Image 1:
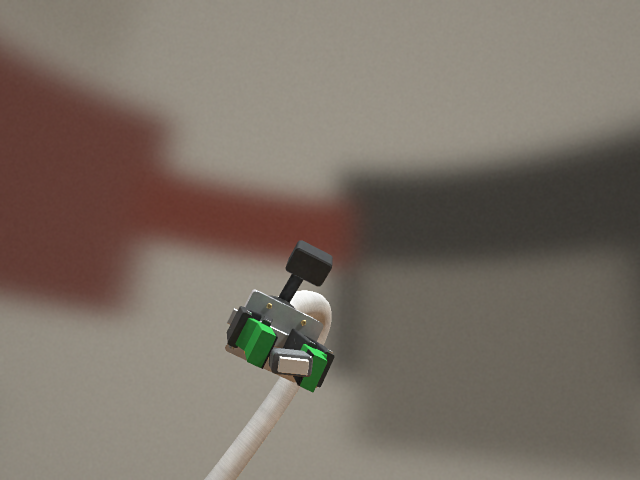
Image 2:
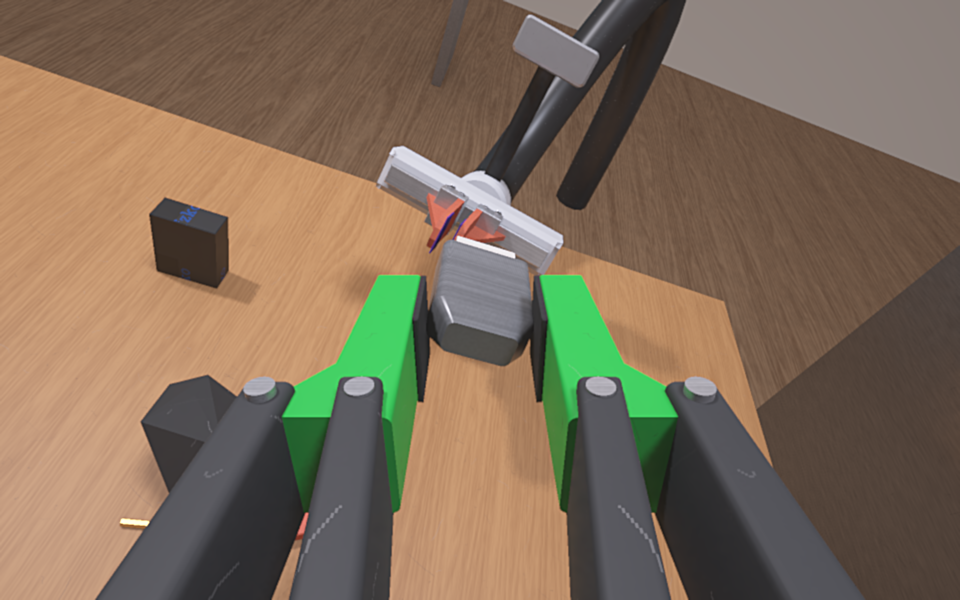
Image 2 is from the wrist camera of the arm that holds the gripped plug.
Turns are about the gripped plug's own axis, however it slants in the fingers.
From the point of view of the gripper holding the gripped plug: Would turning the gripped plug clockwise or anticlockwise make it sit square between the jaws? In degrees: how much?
18.2° anticlockwise
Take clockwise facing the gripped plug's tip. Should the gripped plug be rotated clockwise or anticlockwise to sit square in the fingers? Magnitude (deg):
18.2° clockwise
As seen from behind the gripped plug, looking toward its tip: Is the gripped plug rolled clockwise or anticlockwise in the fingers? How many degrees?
18.2° clockwise
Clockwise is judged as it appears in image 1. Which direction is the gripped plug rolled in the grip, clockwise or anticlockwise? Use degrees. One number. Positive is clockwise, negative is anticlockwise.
-18.2
